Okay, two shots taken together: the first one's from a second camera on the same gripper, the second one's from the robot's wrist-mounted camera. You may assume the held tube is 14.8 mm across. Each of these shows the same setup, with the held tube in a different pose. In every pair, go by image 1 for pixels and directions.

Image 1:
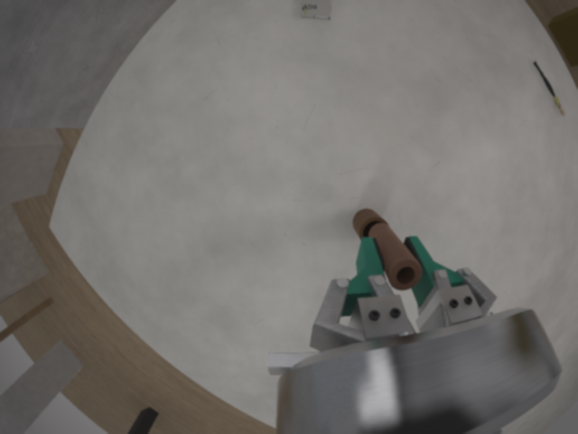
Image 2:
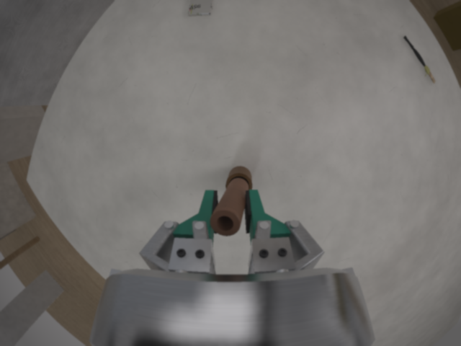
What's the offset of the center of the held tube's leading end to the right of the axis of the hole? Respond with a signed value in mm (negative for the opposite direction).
0
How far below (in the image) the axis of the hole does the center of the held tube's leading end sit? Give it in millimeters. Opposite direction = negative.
-3
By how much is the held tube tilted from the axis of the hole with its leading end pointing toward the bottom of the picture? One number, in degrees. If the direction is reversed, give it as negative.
0
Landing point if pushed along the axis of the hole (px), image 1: (375, 229)
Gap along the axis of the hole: 12 mm

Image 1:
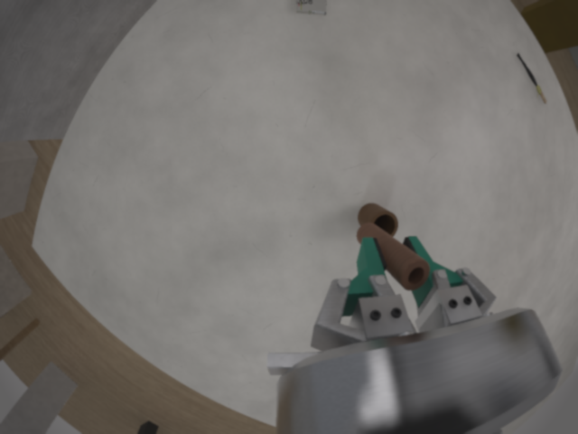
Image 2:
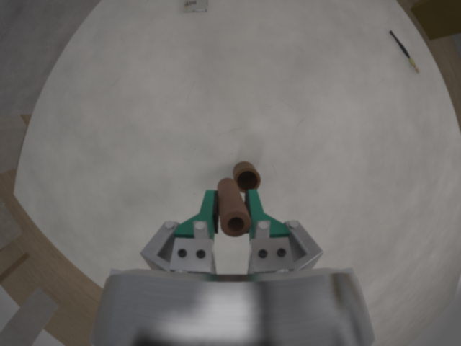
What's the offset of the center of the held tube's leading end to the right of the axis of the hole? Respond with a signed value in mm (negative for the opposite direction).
-16
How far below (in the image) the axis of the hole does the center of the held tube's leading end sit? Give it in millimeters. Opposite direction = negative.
1
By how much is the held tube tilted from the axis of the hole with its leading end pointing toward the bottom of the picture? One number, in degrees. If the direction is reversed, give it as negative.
0
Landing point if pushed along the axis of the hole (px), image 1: (361, 228)
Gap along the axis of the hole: 12 mm
